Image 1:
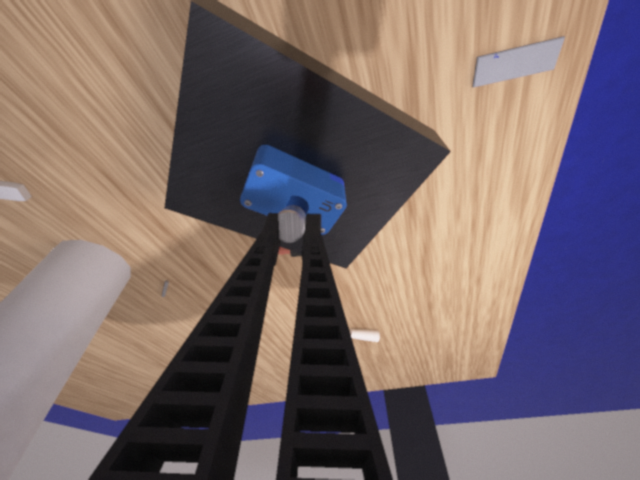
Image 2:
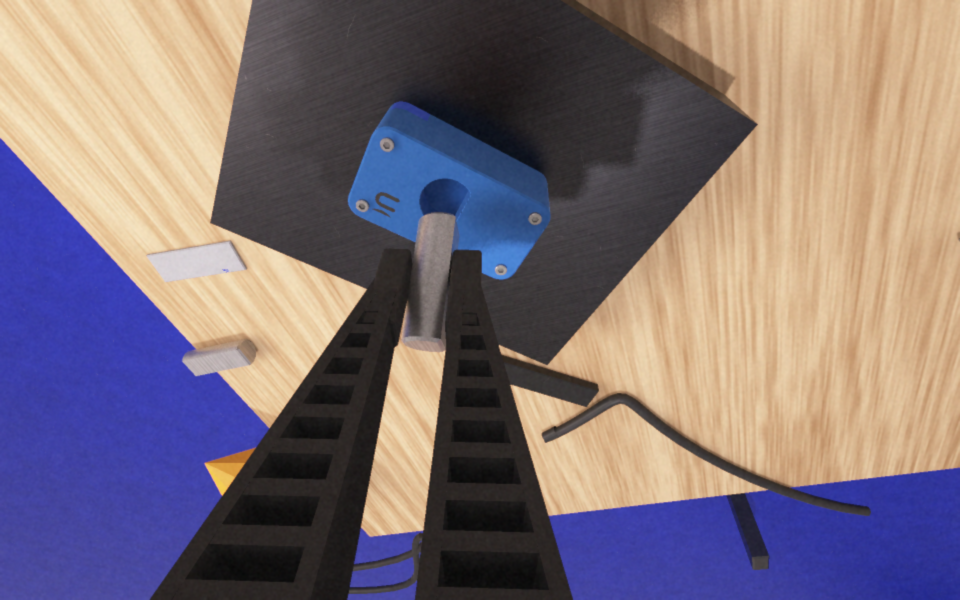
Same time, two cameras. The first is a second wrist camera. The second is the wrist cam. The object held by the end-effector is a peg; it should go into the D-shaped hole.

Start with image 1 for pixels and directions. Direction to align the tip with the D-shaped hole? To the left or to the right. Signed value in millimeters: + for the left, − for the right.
-0.5
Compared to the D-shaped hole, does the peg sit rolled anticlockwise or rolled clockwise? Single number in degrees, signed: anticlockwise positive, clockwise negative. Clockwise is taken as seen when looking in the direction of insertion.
28
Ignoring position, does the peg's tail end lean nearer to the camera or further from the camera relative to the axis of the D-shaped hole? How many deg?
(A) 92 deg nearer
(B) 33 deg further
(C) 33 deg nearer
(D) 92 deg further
C
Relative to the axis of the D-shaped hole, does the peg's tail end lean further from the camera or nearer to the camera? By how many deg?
33 deg nearer
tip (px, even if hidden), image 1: x=293, y=217
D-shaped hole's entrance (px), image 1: x=294, y=207
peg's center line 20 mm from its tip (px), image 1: x=291, y=221
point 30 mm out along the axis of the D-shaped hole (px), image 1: x=291, y=238
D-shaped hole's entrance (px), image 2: x=446, y=204
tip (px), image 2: x=443, y=222
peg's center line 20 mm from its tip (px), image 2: x=436, y=280
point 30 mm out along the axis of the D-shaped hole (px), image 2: x=434, y=251
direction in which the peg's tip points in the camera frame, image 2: [0.09, -0.94, 0.32]
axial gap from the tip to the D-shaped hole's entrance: 11.7 mm
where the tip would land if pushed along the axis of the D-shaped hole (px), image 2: x=447, y=205
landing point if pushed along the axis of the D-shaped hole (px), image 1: x=294, y=206
